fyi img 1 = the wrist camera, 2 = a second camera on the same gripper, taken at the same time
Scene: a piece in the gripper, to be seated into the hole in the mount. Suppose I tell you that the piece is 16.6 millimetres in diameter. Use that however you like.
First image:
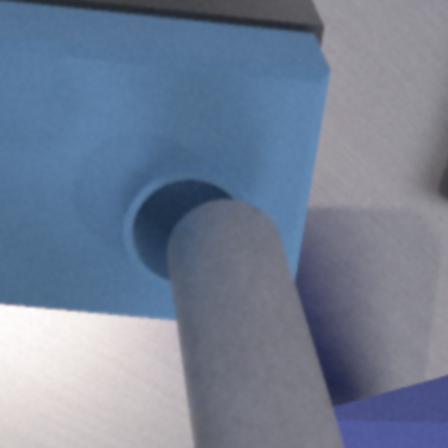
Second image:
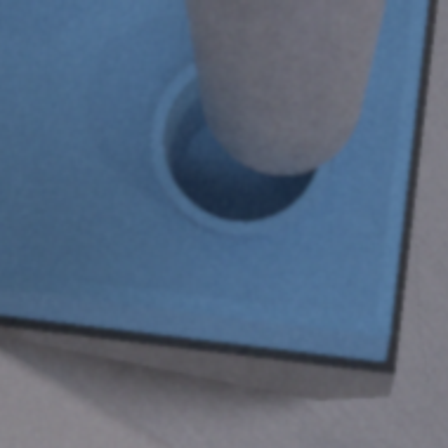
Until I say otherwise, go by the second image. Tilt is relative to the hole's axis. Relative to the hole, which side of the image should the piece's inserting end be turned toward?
Right

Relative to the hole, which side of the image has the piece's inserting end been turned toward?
Left

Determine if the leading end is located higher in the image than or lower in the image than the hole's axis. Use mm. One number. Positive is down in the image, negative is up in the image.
-2

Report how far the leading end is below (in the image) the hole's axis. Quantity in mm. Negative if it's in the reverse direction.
-2

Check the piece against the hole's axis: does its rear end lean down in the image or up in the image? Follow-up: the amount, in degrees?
down, 3 degrees

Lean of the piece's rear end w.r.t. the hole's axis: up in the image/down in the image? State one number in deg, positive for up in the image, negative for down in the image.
-3

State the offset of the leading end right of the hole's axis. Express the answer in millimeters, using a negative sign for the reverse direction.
+5

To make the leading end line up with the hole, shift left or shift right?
left
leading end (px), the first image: (224, 251)
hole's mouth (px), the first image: (188, 232)
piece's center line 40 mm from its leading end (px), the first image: (259, 408)
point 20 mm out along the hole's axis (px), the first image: (194, 290)
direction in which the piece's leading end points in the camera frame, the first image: [-0.07, -0.50, 0.86]
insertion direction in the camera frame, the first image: [-0.04, -0.45, 0.89]
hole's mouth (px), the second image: (242, 142)
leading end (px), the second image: (281, 92)
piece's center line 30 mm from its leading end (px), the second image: (284, 11)
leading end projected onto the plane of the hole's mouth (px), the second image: (285, 123)
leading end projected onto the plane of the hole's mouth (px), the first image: (219, 219)
